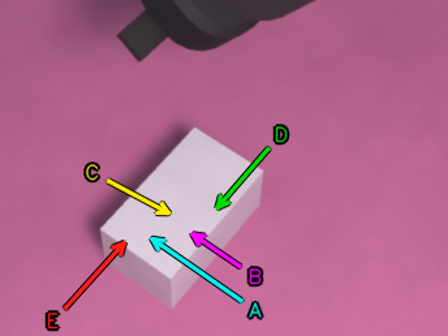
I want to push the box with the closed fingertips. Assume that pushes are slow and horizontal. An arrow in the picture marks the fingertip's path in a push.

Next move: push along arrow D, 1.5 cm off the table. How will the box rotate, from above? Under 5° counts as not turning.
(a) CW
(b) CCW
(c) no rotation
a
